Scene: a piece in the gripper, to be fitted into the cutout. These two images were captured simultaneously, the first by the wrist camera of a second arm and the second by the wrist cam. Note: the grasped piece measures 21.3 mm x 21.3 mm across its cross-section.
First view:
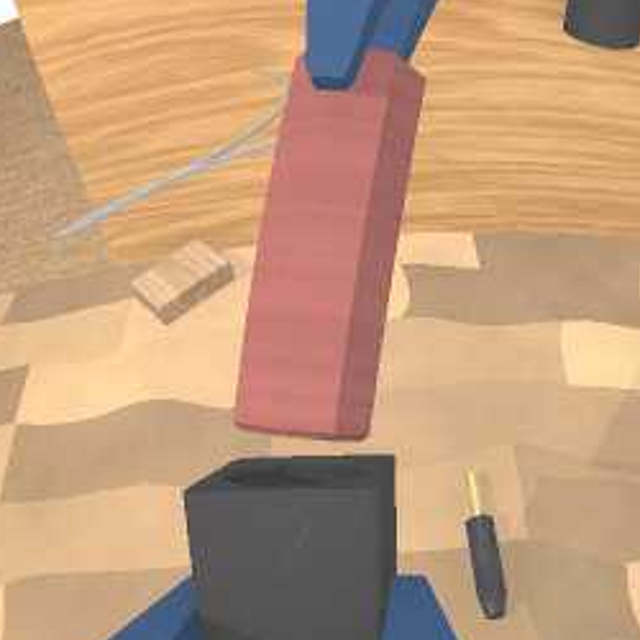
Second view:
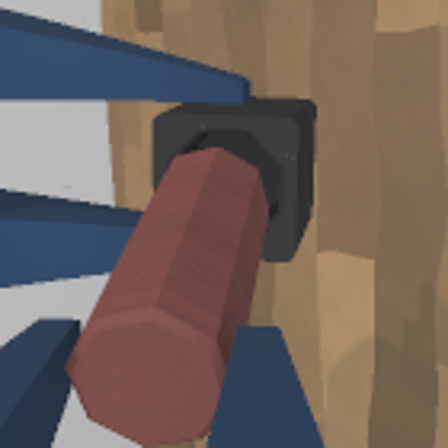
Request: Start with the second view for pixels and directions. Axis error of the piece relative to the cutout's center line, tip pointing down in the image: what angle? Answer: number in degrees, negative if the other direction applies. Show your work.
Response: Tip at (212, 198)
50 mm back along its center line: (165, 330)
If it were straight, that would be at (133, 283)
The difference has a component of 47.9 px down in the image
At about 6.54 px/mm, that's 47.9 / 6.54 = 7.3 mm
Its rear end leans asin(7.3 / 50) = 8° that way, so its tip points up in the image
=> -8
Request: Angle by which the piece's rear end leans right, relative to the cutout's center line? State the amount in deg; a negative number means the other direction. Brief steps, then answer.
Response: Tip at (212, 198)
50 mm back along its center line: (165, 330)
If it were straight, that would be at (133, 283)
The difference has a component of 26.8 px right
At about 6.64 px/mm, that's 26.8 / 6.64 = 4.0 mm
Its rear end leans asin(4.0 / 50) = 5° that way, so its tip points left
=> 5
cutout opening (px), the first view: (298, 470)
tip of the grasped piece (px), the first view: (299, 434)
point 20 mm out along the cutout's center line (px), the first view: (293, 348)
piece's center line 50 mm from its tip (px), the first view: (345, 141)
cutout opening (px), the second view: (223, 188)
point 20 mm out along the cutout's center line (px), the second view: (200, 213)
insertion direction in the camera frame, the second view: [0.10, -0.38, 0.92]
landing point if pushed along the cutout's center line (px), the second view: (219, 191)
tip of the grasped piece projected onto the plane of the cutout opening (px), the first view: (301, 471)
